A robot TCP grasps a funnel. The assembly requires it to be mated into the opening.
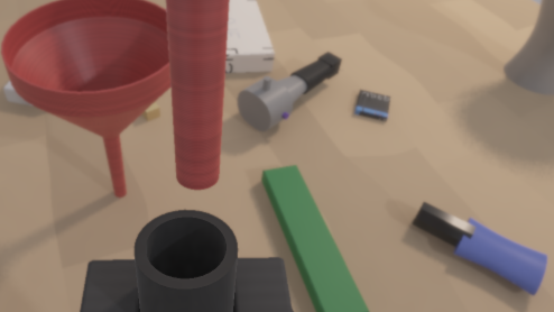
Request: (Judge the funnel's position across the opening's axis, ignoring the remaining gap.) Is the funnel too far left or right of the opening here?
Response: right
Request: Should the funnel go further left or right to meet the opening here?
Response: left
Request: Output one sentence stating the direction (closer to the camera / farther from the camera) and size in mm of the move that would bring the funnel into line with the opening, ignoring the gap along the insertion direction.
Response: Move it 0.7 mm closer to the camera.
